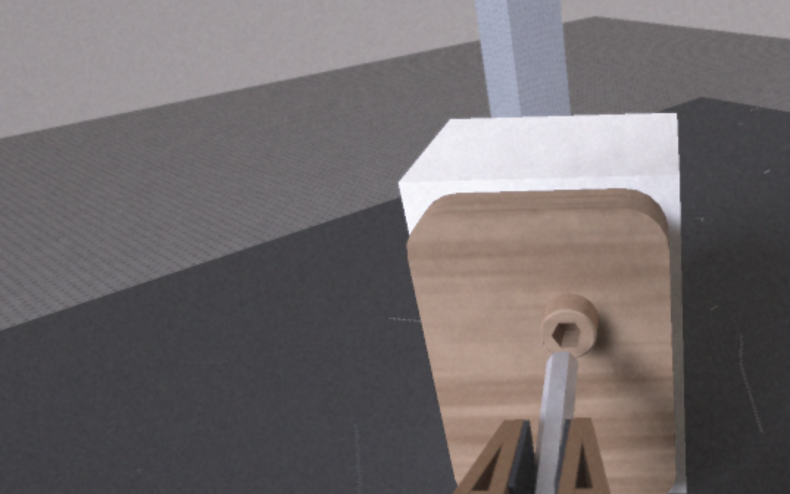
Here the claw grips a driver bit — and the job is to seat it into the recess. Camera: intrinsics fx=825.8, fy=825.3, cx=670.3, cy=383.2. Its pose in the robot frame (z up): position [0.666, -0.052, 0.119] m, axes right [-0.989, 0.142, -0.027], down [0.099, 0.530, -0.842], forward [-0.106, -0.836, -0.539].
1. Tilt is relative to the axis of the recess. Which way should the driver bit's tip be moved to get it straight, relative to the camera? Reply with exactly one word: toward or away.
away

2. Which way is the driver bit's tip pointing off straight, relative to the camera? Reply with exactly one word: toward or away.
toward

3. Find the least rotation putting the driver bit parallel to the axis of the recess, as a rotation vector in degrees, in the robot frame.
[11, -1, -1]

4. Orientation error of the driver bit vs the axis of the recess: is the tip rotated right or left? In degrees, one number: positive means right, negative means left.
-3

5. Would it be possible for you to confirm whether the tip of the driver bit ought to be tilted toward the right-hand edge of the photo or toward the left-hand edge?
It ought to be tilted toward the right-hand edge.

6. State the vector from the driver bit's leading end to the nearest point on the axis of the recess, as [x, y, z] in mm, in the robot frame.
[0.0, 0.0, 0.0]
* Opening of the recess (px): (567, 335)
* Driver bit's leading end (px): (562, 360)
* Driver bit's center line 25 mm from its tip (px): (550, 477)
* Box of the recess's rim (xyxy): [552, 322, 583, 348]
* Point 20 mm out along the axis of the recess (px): (554, 399)
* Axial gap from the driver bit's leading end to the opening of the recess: 8.6 mm
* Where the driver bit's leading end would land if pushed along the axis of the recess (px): (568, 335)
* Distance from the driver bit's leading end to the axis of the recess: 0.0 mm
